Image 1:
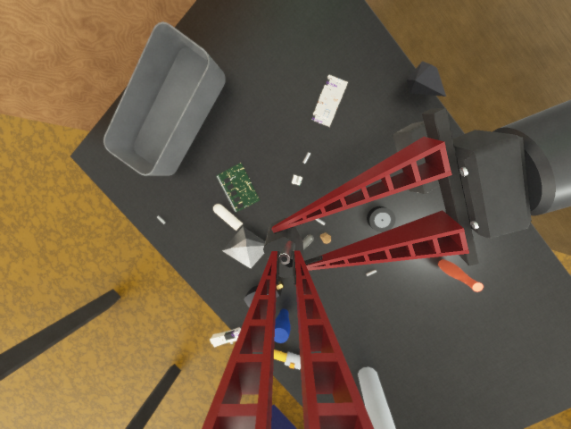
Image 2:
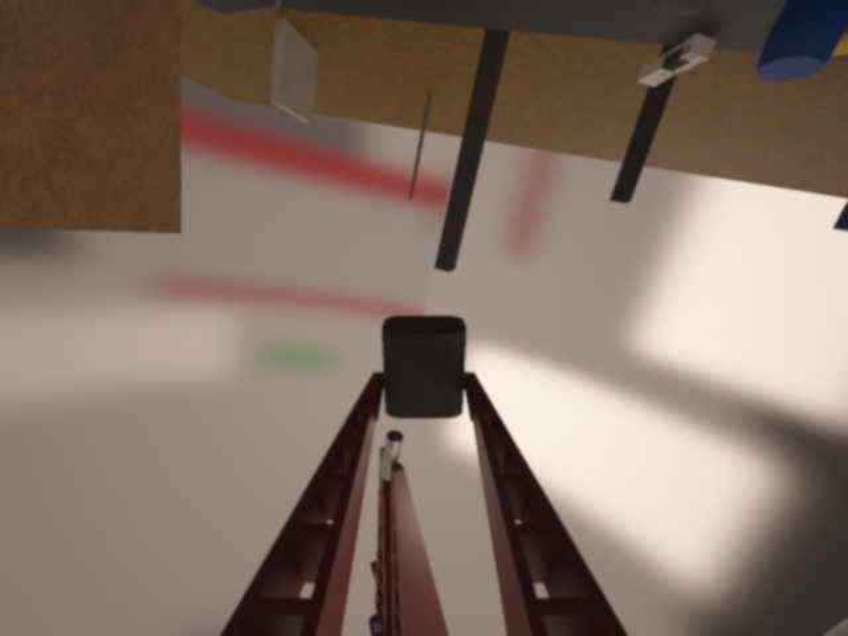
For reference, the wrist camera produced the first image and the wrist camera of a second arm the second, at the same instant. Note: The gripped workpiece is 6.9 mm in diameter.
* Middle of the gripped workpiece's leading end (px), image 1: [290, 245]
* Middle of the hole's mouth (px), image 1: [289, 263]
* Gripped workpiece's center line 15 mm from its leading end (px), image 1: [286, 255]
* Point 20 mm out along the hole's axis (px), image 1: [288, 280]
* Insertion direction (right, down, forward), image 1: [0.05, -0.38, 0.92]
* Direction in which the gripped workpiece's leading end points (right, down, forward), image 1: [0.18, -0.26, 0.95]
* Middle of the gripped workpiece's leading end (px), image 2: [395, 435]
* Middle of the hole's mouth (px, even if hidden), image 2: [436, 406]
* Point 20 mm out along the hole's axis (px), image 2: [436, 445]
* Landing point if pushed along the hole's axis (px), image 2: [394, 418]
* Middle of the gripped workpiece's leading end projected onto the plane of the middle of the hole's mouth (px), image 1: [290, 240]
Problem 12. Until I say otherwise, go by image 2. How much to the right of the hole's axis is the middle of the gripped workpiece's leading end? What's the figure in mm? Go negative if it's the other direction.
-17
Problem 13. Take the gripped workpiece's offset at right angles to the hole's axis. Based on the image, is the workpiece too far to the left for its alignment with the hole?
Yes
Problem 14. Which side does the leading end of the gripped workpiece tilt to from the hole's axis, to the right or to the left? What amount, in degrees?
10.0° right
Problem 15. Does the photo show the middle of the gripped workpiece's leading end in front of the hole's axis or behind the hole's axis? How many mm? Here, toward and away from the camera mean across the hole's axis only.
8 mm in front
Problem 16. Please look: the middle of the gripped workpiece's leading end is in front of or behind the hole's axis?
In front
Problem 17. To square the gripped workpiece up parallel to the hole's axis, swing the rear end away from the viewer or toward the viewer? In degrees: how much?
3.9° toward
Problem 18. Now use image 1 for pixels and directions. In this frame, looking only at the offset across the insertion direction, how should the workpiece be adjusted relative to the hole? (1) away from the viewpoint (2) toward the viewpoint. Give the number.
1
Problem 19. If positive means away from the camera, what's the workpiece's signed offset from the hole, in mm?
-19 mm
